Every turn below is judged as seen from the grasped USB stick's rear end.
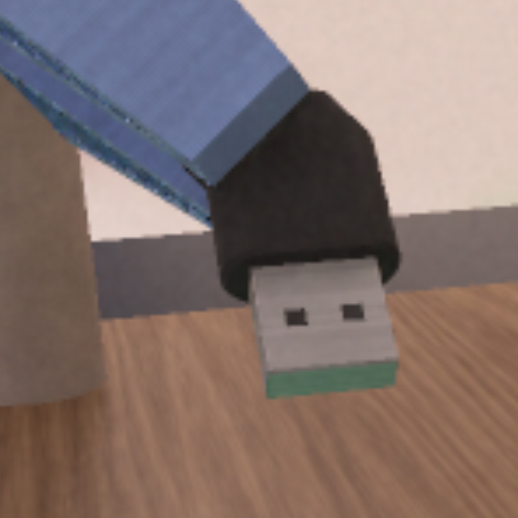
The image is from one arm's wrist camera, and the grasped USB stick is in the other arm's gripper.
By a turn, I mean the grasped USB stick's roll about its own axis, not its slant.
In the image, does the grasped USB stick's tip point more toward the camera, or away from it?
Toward
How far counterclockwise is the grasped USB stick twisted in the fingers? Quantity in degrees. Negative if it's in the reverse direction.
29
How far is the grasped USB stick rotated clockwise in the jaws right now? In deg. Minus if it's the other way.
-29
